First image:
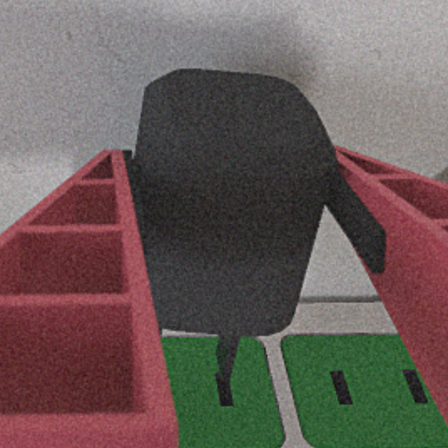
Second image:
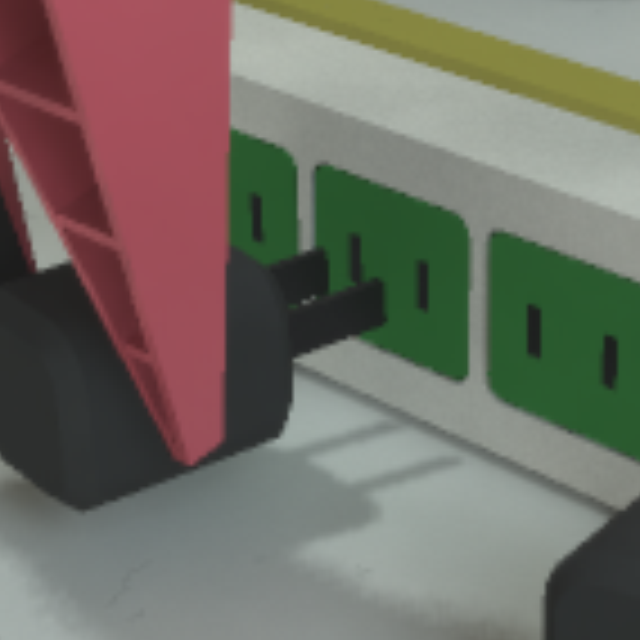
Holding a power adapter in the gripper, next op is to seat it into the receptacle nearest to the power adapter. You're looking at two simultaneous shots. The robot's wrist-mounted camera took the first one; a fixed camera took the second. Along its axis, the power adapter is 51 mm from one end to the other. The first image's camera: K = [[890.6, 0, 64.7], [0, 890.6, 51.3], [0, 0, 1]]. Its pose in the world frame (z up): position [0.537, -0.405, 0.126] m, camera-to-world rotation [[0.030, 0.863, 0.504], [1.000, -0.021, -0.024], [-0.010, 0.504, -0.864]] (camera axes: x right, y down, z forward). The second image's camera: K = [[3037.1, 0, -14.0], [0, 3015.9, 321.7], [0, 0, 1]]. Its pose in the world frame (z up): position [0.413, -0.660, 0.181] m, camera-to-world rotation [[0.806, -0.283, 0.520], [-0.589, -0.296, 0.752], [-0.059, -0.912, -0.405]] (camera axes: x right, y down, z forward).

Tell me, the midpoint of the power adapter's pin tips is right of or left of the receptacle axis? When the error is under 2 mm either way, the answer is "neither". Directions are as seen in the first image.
neither
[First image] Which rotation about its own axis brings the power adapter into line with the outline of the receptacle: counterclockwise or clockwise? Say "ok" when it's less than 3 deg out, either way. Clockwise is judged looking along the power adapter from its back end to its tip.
ok
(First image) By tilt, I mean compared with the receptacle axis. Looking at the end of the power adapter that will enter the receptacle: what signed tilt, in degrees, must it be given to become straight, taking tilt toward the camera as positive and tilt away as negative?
-5°
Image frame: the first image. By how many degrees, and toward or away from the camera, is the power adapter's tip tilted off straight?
5 degrees, toward the camera.
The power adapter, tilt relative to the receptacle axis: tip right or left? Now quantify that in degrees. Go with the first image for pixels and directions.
Left, 6 deg
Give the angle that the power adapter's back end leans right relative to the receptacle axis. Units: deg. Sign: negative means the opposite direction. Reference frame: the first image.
6
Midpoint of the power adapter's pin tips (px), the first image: (184, 365)
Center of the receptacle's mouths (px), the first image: (187, 389)
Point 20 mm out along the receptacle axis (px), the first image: (192, 306)
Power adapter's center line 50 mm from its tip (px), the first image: (238, 110)
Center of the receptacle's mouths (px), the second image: (388, 272)
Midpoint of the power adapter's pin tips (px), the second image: (355, 284)
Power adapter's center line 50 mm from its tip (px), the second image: (24, 403)
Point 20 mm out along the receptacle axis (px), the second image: (273, 314)
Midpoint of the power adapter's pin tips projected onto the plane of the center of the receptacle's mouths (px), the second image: (392, 270)
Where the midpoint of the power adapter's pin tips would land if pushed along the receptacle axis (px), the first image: (183, 391)
